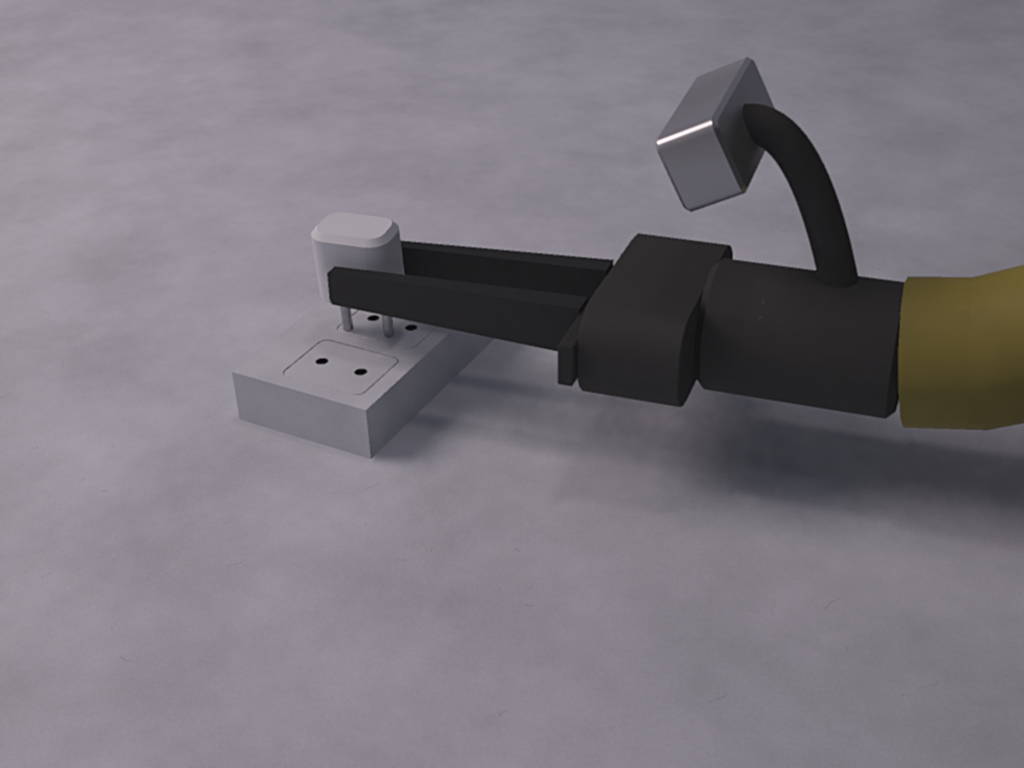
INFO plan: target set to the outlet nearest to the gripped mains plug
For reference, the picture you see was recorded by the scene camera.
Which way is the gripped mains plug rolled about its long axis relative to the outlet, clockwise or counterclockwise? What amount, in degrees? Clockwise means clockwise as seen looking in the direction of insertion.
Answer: 8 degrees counterclockwise

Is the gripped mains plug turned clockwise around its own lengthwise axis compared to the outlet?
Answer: no

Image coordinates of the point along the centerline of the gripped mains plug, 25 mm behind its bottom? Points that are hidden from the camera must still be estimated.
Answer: (361, 281)

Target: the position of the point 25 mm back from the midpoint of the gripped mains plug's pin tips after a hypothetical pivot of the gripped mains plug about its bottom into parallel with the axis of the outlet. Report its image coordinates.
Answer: (363, 280)

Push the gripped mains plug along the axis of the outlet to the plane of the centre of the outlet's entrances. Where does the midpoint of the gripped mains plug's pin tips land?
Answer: (368, 333)

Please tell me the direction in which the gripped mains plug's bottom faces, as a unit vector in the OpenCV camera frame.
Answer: [0.05, 0.82, 0.57]

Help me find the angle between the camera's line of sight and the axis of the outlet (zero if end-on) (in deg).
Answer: 60

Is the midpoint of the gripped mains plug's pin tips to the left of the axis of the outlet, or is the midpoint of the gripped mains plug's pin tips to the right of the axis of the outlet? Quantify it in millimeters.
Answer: 10.2 mm left

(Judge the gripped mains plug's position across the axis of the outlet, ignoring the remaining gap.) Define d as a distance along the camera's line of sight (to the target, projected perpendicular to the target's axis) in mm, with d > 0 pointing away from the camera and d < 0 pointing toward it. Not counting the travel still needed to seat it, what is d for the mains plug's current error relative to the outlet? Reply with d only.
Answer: -7.0

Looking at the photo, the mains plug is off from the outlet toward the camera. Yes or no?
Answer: Yes

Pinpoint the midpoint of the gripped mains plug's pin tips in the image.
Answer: (368, 332)

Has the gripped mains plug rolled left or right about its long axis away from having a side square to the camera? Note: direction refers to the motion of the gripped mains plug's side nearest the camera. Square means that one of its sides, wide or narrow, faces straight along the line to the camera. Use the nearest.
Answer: left

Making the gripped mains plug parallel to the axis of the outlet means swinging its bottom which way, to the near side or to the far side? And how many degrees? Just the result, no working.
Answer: 2 degrees to the near side

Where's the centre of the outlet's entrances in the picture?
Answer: (392, 322)

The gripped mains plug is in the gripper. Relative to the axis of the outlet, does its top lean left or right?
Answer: left

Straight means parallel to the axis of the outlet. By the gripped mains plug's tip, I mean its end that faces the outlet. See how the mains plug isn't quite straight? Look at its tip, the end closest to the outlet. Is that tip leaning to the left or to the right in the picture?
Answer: Right

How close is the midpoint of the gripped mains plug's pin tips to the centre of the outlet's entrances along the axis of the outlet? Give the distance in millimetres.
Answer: 0.3 mm
